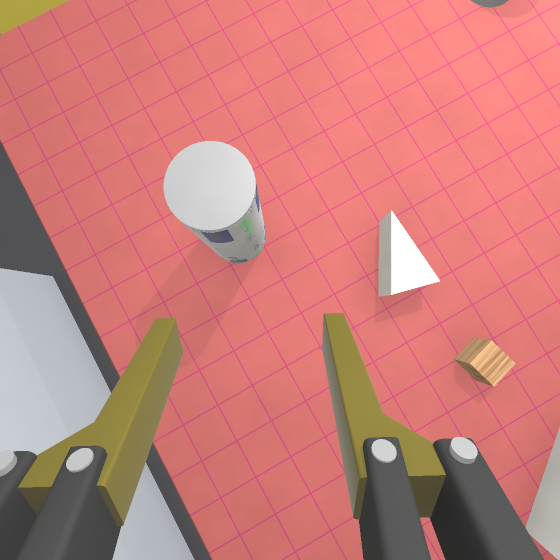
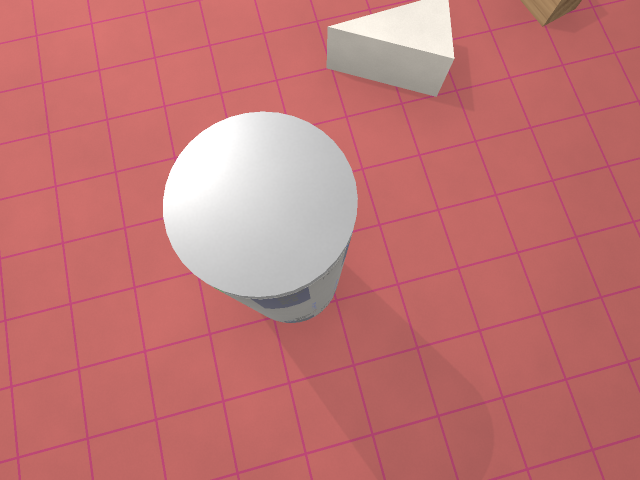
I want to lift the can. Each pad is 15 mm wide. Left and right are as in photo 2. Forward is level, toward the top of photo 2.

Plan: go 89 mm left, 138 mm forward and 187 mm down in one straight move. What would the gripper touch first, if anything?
Nothing
